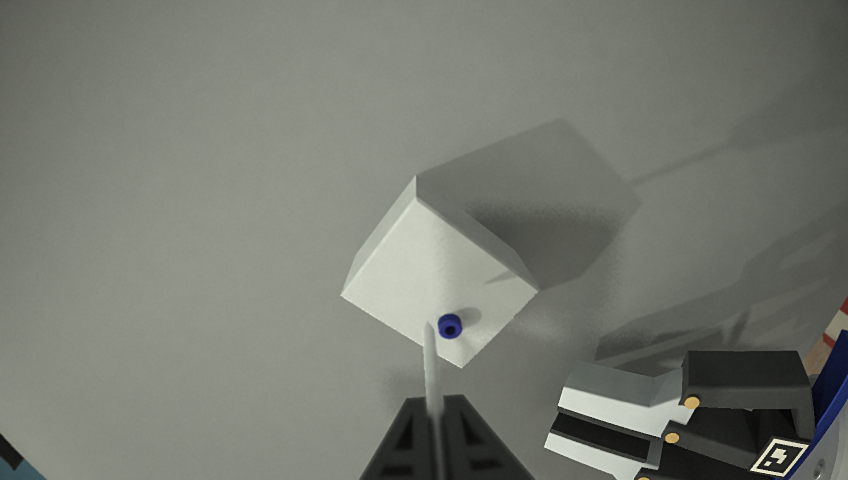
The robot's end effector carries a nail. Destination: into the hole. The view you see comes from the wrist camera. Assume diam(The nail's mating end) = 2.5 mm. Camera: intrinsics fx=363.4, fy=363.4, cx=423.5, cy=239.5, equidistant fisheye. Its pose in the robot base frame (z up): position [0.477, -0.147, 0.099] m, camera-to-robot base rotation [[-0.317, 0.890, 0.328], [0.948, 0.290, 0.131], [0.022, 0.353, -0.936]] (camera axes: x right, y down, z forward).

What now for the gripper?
Shift the nail 5 mm to the right and 6 mm away from the viewer. Then push it straight in.

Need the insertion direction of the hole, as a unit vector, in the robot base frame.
[0.00, 0.00, -1.00]

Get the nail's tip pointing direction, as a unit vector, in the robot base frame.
[0.03, -0.01, -1.00]

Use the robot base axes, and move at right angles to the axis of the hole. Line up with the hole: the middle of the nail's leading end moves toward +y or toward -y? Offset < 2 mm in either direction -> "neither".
+y

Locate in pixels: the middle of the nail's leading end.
(427, 321)

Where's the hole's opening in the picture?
(450, 330)

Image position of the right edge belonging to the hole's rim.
(456, 330)

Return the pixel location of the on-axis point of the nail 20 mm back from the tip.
(432, 383)

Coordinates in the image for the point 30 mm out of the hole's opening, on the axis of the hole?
(464, 429)

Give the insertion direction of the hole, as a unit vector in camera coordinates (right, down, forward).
[-0.02, -0.35, 0.94]

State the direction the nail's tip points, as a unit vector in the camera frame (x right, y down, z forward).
[-0.04, -0.33, 0.94]

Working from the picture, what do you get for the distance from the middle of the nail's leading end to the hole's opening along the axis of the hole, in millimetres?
5 mm

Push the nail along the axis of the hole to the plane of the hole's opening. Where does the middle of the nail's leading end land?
(427, 310)
